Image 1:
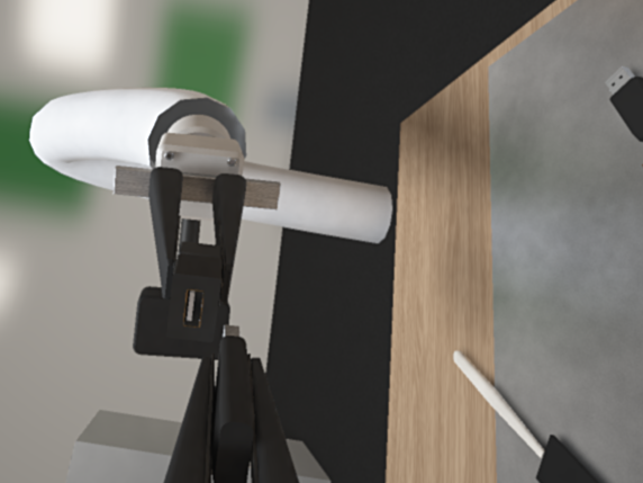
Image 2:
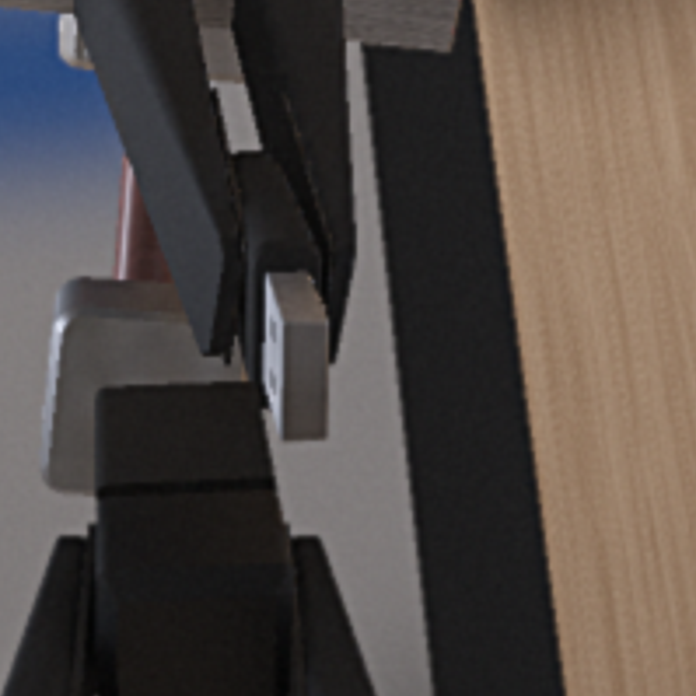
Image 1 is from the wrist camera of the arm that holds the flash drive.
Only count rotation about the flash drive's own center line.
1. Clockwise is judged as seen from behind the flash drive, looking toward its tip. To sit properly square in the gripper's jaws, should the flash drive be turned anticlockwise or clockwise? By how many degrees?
anticlockwise, 7°
